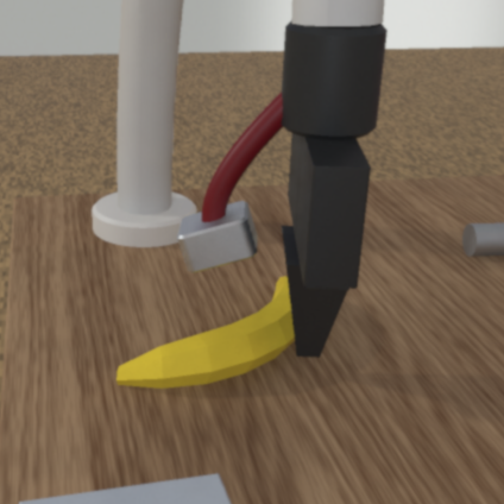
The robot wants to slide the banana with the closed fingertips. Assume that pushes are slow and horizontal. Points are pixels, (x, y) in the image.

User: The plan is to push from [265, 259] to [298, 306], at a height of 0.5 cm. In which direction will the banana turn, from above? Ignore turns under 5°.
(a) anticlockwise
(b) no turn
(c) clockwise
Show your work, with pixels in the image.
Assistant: In the image, it goes mostly down.
The center of mass is at [252, 330]. Projected to the push's height, it's at [251, 340].
The push's line passes right of the center of mass.
Pushing down, right of the center of mass, turns it clockwise.
Answer: c
